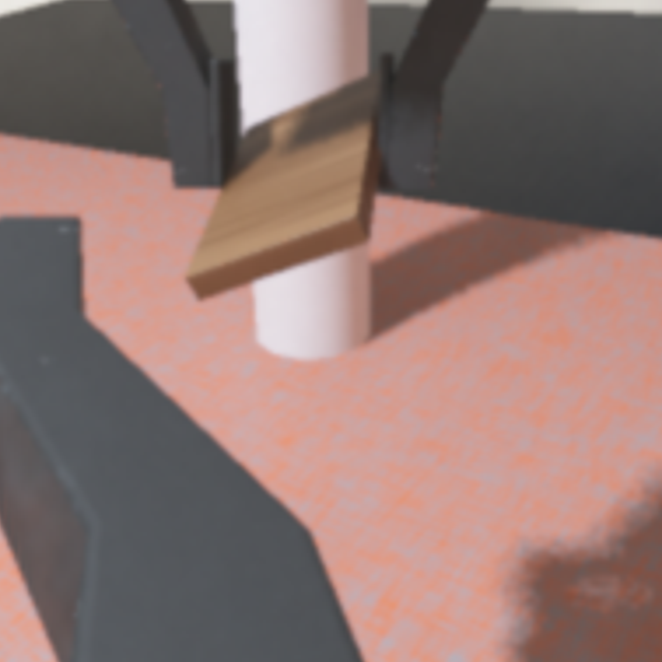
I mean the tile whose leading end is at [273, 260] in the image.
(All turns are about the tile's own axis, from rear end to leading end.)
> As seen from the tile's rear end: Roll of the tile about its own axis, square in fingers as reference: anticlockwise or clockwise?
clockwise

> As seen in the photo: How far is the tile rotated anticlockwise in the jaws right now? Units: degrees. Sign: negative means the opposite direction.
+22

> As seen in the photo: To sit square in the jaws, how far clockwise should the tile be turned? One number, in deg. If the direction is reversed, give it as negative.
+22
